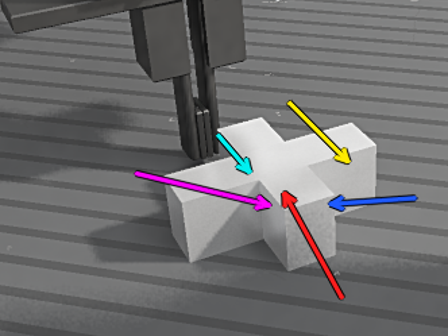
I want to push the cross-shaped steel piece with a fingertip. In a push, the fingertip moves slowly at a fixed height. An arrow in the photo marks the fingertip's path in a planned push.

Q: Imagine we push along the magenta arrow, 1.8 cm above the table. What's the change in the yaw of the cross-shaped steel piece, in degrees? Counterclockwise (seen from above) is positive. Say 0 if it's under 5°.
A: 47

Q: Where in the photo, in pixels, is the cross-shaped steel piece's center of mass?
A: [274, 189]

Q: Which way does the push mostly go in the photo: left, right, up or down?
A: right

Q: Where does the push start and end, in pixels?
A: From [136, 173] to [268, 205]
